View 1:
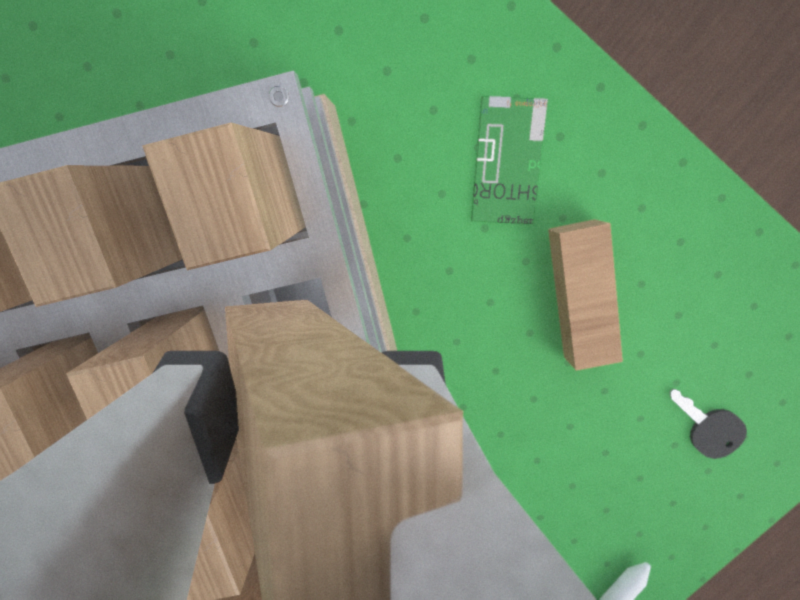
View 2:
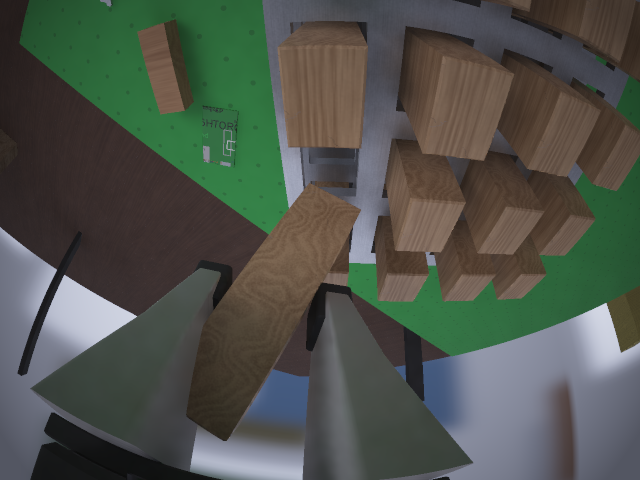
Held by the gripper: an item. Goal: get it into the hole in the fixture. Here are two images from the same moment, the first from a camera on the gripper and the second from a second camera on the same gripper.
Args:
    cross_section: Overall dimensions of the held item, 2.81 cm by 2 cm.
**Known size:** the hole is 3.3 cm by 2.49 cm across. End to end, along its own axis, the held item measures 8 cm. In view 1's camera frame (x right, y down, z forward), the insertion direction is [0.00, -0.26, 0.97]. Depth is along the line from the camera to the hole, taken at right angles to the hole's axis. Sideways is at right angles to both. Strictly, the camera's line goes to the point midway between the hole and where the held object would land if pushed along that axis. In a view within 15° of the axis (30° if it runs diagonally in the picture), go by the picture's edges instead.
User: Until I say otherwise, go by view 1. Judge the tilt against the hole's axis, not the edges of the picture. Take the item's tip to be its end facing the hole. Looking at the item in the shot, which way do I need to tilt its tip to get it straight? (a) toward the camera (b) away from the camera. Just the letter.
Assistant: a
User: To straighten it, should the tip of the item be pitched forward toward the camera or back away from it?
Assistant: The tip should be pitched forward toward the camera.
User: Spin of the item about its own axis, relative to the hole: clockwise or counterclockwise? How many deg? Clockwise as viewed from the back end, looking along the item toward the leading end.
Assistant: 14° clockwise
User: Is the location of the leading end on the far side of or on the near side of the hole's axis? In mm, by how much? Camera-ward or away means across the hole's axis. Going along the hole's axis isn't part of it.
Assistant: 2.9 mm to the near side
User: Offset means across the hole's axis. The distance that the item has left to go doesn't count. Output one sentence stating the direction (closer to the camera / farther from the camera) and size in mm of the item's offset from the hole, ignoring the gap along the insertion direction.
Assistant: The item is 2.9 mm closer to the camera.
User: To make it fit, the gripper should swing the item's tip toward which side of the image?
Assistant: Right
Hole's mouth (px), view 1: (296, 336)
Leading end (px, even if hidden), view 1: (270, 356)
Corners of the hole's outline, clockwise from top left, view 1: (241, 296), (320, 277), (348, 375), (273, 392)
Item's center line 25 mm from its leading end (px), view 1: (286, 388)
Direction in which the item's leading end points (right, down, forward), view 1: [-0.37, -0.13, 0.92]
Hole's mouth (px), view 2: (329, 167)
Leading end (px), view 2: (327, 218)
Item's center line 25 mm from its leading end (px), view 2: (294, 269)
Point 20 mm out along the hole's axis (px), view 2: (327, 199)
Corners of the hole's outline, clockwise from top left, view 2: (298, 135), (361, 136), (356, 196), (304, 194)
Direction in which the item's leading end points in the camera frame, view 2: [0.45, -0.72, 0.53]
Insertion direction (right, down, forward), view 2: [0.07, -0.78, 0.62]
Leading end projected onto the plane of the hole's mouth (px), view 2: (330, 175)
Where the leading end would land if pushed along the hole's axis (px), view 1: (291, 323)
